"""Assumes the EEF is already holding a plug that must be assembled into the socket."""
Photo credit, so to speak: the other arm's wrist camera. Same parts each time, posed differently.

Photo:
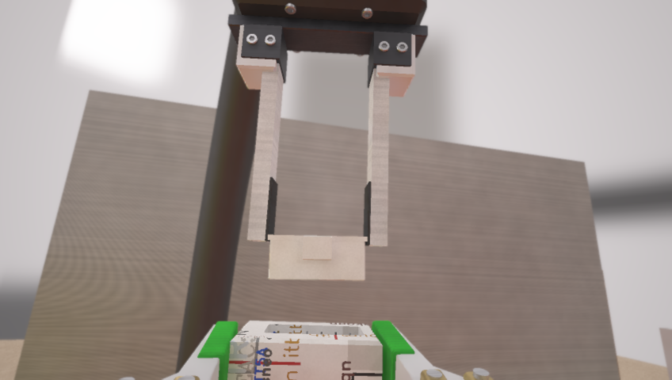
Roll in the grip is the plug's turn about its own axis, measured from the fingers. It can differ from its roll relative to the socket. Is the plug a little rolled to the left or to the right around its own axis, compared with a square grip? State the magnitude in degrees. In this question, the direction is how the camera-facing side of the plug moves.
0°
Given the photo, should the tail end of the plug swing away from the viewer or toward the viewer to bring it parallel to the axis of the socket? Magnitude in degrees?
Away, 2°
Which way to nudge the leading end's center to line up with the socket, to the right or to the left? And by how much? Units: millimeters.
0.0 mm
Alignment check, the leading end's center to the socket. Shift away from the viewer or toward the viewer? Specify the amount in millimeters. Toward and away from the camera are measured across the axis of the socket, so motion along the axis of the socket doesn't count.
0.0 mm
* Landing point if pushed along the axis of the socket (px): [314, 329]

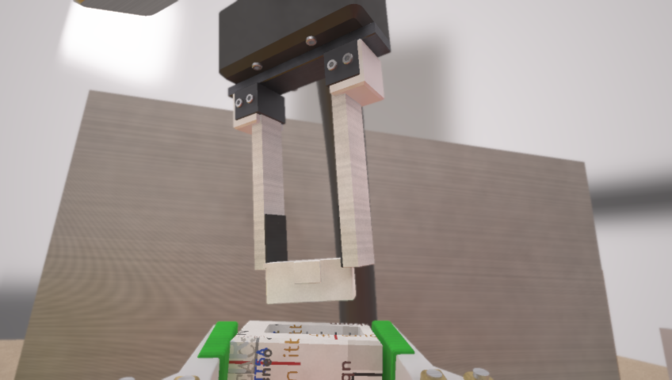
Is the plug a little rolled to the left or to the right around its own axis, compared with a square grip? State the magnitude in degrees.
Right, 24°
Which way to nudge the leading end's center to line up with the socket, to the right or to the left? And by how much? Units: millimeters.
Right, 1.6 mm
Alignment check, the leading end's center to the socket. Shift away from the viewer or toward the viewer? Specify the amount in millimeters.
Toward, 13.0 mm
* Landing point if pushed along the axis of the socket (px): [311, 322]

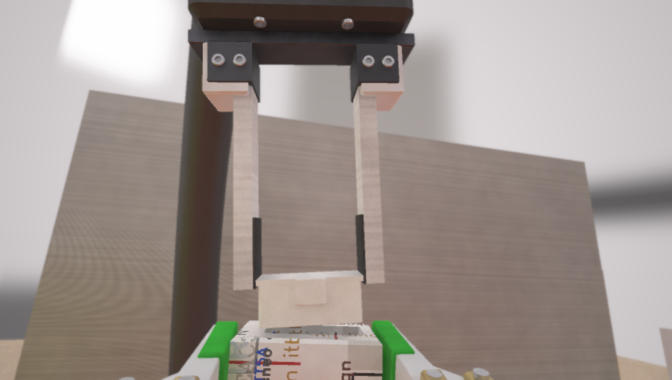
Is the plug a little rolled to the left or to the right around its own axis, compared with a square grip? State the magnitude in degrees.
0°
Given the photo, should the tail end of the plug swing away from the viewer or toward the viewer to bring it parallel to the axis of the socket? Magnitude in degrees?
Away, 4°
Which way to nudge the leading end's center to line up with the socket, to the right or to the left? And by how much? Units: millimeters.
Right, 1.5 mm
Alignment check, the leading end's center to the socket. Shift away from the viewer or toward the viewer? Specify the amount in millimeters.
Away, 5.9 mm
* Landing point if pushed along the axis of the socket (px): [310, 333]

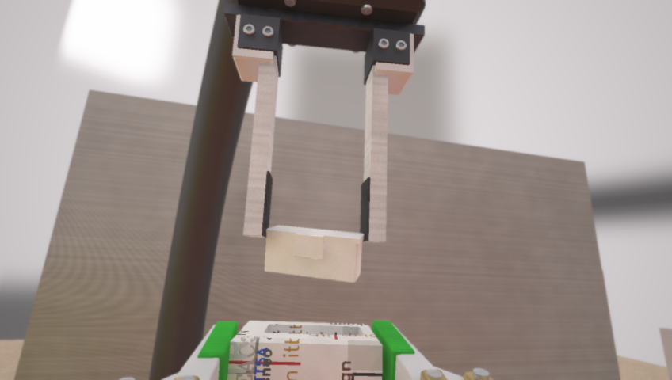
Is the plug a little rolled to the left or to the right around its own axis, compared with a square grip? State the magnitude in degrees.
Left, 18°
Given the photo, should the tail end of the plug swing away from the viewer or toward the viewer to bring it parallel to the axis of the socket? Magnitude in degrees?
Away, 12°
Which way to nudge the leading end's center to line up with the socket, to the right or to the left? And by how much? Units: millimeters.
Right, 1.9 mm
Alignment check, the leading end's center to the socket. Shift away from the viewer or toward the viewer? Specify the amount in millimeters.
Toward, 1.5 mm
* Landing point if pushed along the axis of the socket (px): [310, 328]

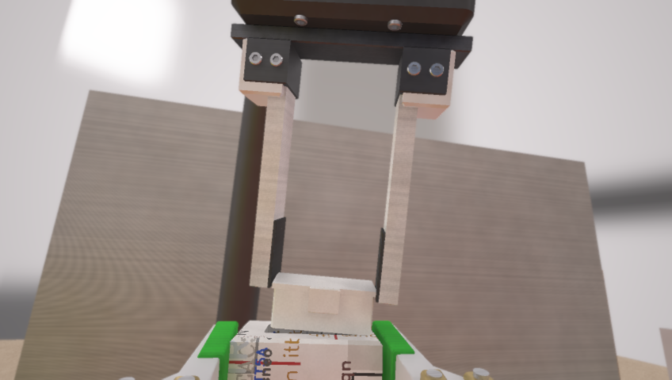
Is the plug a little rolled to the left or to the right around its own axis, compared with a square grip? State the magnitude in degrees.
Right, 8°
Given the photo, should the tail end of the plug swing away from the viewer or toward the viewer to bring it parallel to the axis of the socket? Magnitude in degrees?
Away, 11°
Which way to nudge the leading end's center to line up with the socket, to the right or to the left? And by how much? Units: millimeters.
Left, 2.5 mm
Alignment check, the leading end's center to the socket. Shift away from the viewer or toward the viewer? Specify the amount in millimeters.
Away, 1.4 mm
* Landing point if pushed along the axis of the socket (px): [320, 330]

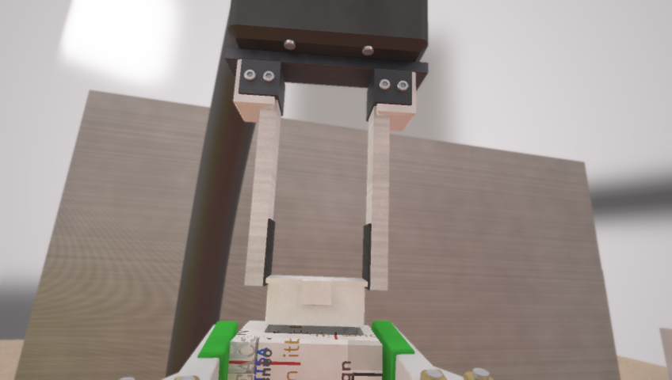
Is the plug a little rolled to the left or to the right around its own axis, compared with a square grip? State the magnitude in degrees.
0°
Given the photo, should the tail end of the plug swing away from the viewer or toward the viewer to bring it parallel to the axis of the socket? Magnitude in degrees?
0°
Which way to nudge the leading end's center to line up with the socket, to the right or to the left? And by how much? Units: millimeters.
0.0 mm
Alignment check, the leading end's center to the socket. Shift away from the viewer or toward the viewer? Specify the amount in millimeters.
0.0 mm
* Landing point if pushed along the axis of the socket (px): [314, 329]
